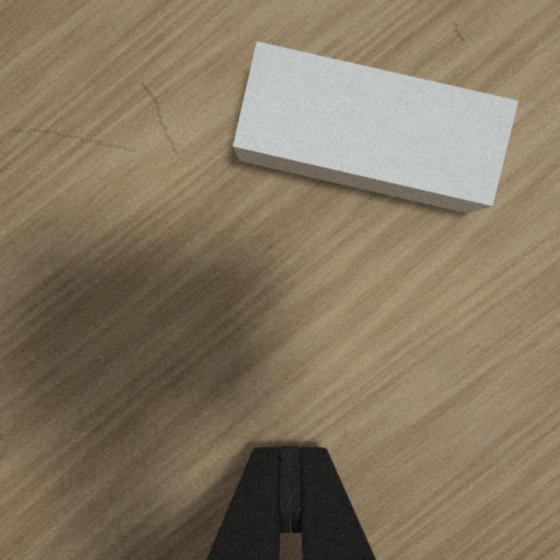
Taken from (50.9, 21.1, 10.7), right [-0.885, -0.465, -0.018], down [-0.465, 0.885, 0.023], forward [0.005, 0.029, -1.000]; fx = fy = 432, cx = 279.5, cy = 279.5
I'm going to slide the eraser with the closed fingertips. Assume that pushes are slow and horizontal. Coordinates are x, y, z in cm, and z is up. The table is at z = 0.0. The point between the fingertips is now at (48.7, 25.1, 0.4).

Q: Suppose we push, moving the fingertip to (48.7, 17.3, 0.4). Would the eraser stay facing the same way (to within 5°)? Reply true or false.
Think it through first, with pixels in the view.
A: The push goes from (289, 455) to (445, 169).
In the view, it goes mostly up.
The center of mass is at (369, 132).
The push's line passes right of the center of mass.
Pushing up, right of the center of mass, turns it counterclockwise.
Answer: false
